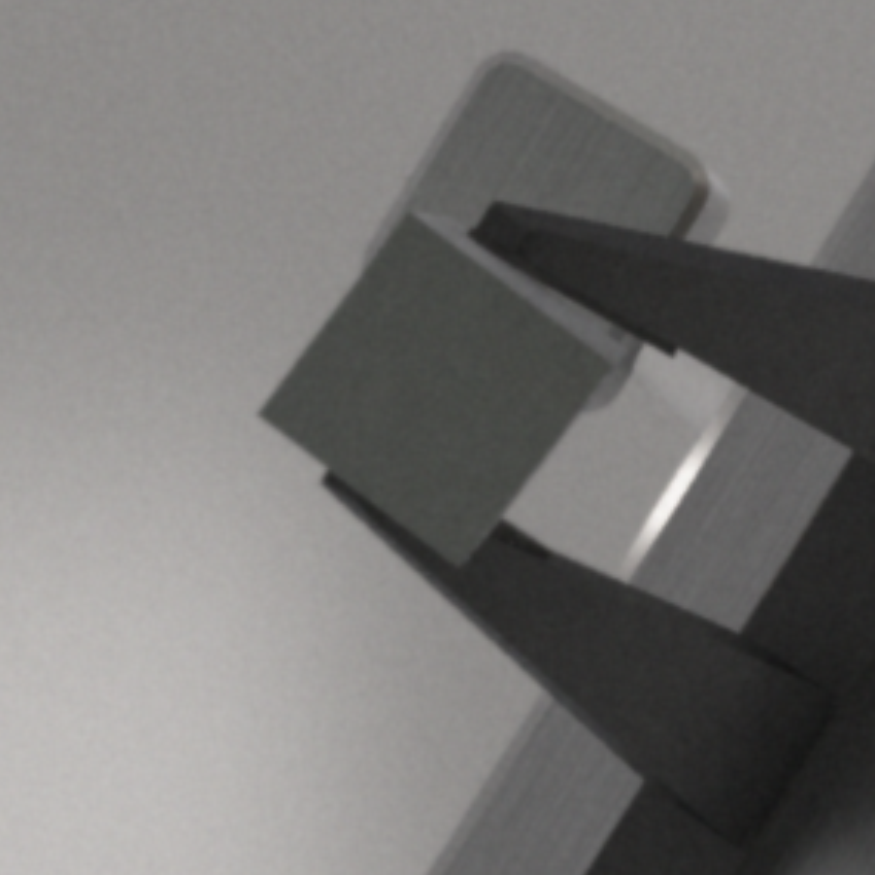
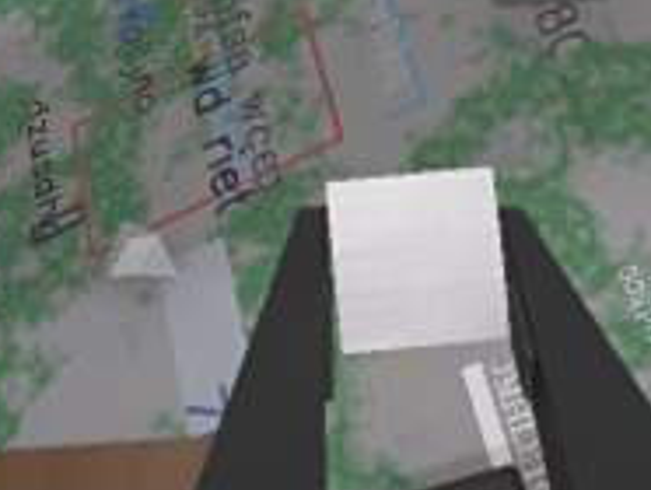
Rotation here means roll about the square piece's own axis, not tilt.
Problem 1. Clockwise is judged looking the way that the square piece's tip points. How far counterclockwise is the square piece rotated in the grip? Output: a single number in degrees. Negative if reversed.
5

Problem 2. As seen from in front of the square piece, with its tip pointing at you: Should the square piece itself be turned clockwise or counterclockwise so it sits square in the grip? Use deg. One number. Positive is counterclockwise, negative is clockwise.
5
